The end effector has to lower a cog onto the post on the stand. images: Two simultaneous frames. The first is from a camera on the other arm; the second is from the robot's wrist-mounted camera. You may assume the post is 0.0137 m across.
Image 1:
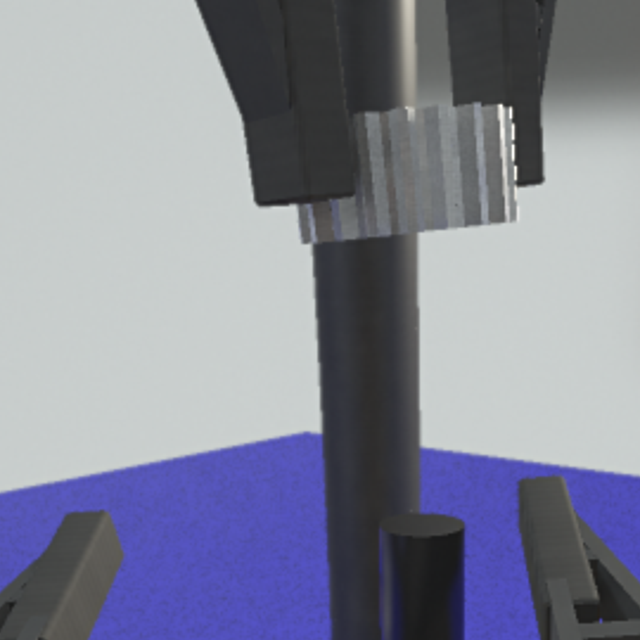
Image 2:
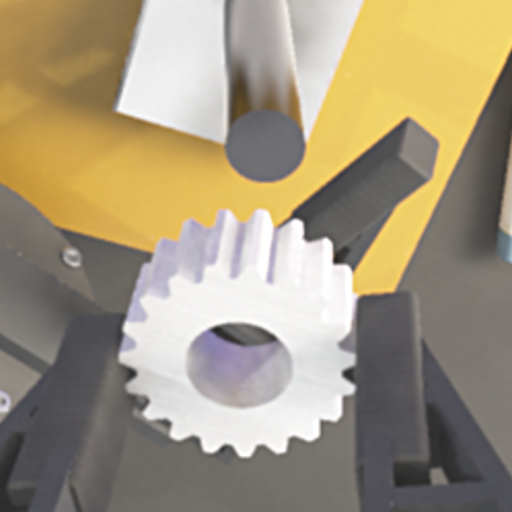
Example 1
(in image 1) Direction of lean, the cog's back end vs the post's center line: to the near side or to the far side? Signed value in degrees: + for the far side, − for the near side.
-3
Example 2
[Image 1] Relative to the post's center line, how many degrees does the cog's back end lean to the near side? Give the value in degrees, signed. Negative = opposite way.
3
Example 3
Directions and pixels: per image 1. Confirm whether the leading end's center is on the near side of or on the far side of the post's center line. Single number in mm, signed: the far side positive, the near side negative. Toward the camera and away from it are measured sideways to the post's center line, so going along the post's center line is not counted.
-4.3
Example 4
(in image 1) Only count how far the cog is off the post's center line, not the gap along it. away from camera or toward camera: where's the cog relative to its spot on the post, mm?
toward camera, 4.3 mm
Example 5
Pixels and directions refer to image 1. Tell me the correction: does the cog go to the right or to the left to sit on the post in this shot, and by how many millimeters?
To the right, 1.5 millimeters
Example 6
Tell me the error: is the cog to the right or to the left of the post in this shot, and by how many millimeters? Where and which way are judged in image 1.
To the left, 1.5 millimeters
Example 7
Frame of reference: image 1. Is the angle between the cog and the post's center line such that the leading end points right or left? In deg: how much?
right, 5°
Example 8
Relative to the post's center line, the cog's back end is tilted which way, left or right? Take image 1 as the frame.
left
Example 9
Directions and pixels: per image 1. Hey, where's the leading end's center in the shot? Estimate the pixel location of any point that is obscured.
[408, 232]
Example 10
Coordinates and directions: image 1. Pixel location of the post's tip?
[422, 524]
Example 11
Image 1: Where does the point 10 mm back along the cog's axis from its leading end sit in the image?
[401, 155]
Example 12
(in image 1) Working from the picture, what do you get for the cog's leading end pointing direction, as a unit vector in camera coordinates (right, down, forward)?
[0.10, 0.94, 0.32]
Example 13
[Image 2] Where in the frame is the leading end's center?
[248, 305]
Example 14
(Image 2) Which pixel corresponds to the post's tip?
[265, 147]
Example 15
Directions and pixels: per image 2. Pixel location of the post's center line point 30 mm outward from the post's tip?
[272, 239]
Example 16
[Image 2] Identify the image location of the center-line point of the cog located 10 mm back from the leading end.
[241, 347]
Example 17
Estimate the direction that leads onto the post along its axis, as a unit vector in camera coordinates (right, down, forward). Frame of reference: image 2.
[-0.11, -0.59, 0.80]
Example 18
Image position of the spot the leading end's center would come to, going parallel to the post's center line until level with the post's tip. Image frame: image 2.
[242, 160]
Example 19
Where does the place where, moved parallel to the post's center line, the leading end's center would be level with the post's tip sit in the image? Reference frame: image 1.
[412, 531]
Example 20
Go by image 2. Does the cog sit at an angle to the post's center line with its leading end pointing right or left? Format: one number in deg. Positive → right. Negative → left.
6
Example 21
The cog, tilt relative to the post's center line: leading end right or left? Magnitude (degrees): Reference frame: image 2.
right, 6°
